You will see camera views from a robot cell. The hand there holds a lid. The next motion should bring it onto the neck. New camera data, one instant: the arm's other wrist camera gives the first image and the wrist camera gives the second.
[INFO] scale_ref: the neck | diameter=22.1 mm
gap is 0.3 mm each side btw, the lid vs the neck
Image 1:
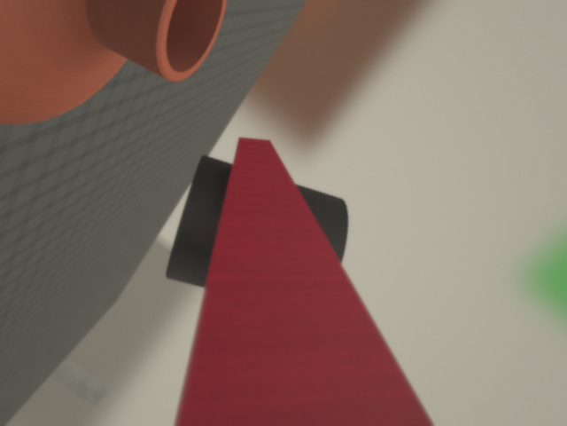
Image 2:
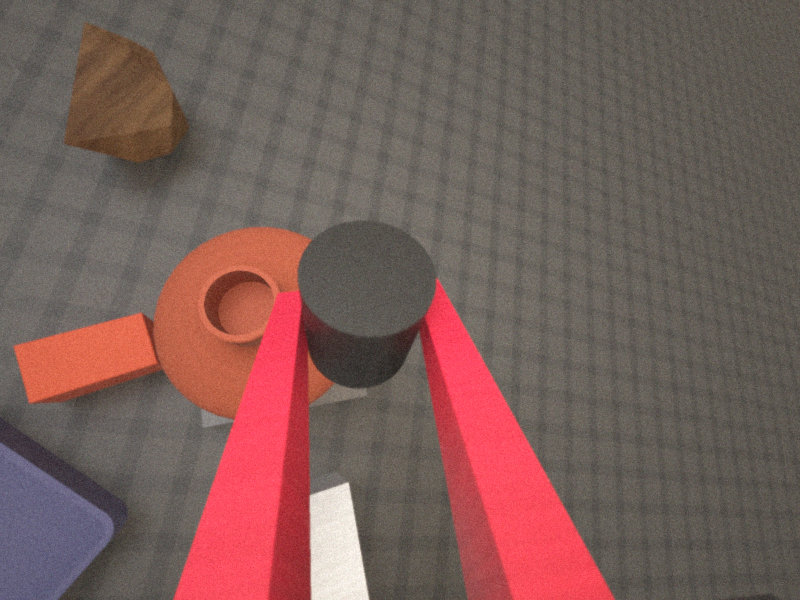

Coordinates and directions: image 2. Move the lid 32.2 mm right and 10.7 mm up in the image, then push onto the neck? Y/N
No. That move goes the wrong way. Swing the lid's tail end 18° down in the image, pivoting on its leading end. Move the lid 32.2 mm left and 10.7 mm up in the image. Then guide it straight on.
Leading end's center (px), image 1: (184, 215)
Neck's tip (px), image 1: (196, 22)
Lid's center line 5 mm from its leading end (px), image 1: (208, 222)
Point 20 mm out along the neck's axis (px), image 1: (298, 74)
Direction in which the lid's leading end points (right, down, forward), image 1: [-0.94, -0.28, -0.18]
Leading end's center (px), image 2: (359, 339)
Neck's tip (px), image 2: (239, 302)
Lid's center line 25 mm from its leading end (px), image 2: (366, 287)
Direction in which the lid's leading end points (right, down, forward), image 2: [-0.15, 0.50, 0.85]
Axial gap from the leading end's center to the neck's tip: 10.9 mm
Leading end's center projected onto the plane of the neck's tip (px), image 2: (356, 343)
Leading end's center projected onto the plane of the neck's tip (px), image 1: (138, 190)
